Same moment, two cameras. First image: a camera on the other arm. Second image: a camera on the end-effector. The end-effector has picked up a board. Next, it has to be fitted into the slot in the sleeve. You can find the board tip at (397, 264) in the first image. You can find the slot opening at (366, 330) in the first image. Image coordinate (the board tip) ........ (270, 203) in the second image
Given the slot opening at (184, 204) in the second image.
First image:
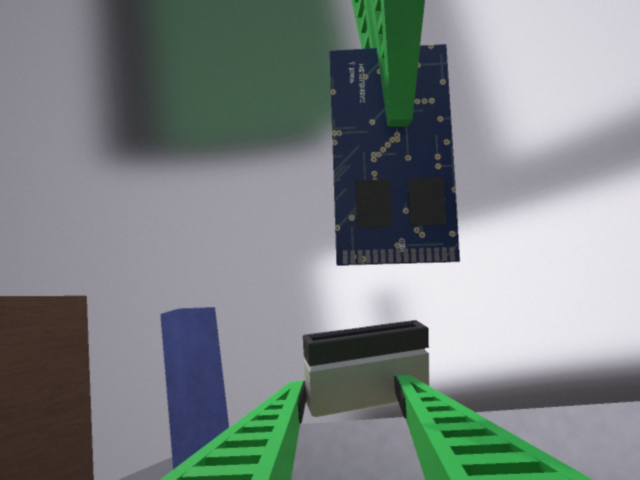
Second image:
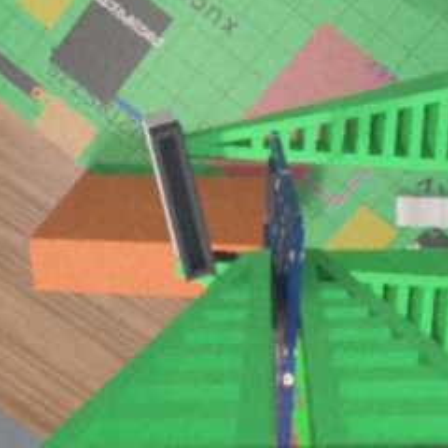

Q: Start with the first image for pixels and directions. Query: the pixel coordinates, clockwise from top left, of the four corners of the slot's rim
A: (310, 335), (413, 321), (419, 325), (313, 340)

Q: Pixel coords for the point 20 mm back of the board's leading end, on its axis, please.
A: (393, 190)

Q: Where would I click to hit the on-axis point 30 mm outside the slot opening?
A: (363, 234)

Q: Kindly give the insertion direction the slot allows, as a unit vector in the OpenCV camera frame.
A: [0.04, 0.99, 0.12]

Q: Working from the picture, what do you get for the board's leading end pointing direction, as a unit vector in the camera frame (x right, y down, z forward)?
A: [0.03, 0.99, -0.10]

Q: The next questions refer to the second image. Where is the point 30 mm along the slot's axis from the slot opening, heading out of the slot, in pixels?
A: (206, 252)

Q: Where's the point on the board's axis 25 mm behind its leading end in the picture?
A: (276, 246)

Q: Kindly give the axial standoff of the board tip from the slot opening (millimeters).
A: 23

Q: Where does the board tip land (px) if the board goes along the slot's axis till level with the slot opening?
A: (245, 173)

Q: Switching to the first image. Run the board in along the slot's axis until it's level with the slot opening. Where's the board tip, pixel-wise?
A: (399, 348)

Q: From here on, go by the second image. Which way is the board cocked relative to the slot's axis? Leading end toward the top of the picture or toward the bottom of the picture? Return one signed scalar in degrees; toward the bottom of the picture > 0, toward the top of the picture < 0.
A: 1.1

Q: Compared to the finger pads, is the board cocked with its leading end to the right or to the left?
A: Left

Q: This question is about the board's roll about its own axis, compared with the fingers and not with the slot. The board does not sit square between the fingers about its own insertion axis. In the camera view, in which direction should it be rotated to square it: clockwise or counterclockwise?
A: Counterclockwise

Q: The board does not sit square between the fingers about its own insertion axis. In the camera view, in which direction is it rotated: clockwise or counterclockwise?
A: Clockwise

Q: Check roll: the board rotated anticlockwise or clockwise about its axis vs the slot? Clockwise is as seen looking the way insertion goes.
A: Clockwise

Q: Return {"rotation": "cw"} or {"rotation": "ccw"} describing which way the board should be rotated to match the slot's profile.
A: {"rotation": "ccw"}

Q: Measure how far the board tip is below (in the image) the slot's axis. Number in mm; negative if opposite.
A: -7

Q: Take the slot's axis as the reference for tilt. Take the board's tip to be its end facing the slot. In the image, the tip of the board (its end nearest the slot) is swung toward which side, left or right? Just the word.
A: right

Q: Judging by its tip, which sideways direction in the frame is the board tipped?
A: Right
